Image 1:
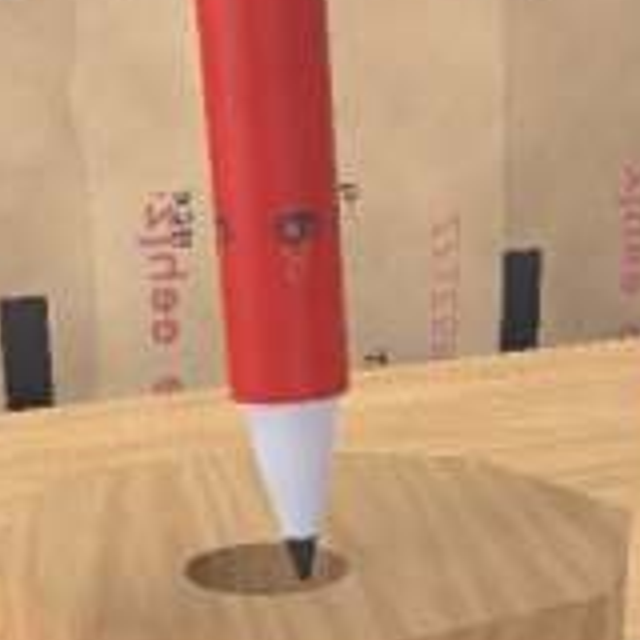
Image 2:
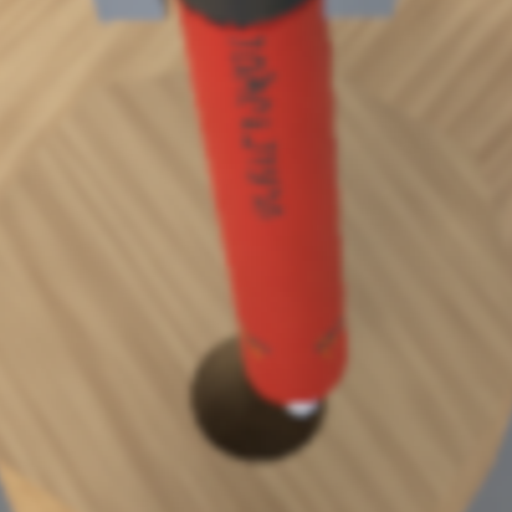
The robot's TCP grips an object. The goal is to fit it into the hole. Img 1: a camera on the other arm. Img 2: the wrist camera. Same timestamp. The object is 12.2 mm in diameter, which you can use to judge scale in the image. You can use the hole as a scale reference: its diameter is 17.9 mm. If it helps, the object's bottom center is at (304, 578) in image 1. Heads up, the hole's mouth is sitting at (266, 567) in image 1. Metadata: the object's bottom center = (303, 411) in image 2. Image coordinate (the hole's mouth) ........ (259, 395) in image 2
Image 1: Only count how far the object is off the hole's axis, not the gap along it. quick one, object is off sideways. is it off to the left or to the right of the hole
to the right
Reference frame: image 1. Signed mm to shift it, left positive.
4.0 mm
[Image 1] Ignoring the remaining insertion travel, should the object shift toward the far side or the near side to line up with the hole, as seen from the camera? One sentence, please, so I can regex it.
It should shift toward the far side.
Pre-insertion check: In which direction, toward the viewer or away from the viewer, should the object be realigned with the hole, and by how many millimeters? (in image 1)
Away from the viewer, 4.5 mm
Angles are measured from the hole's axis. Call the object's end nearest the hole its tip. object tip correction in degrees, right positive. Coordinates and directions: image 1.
-3
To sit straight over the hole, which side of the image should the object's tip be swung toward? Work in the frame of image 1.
Left
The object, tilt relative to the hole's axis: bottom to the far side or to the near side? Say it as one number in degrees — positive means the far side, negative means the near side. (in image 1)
-1
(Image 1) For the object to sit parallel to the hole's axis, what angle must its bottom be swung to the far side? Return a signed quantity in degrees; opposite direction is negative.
+1
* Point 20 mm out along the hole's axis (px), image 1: (261, 382)
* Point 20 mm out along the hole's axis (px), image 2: (259, 337)
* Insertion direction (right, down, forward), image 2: [0.03, 0.49, 0.87]
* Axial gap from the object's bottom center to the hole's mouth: 0.2 mm
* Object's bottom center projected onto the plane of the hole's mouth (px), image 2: (303, 412)
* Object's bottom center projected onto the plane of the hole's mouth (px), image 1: (304, 580)
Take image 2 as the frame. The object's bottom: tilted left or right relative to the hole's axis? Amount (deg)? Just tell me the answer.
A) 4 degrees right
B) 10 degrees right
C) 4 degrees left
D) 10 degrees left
A
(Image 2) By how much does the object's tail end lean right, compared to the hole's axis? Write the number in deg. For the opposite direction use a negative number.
-4
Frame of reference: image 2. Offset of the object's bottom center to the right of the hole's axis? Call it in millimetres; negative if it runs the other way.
+5.7
